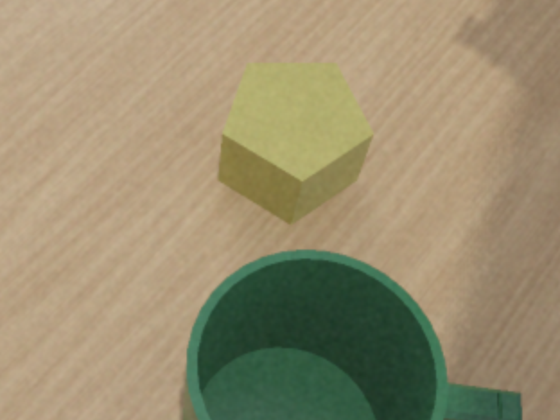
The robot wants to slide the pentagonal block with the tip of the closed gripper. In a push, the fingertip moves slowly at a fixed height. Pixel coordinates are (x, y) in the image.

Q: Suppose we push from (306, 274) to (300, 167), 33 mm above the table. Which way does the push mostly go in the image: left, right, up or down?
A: up

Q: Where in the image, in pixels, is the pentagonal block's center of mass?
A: (290, 138)

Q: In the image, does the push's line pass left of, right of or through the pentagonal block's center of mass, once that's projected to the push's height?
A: Through it

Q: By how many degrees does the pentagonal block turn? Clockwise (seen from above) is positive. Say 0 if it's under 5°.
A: 0
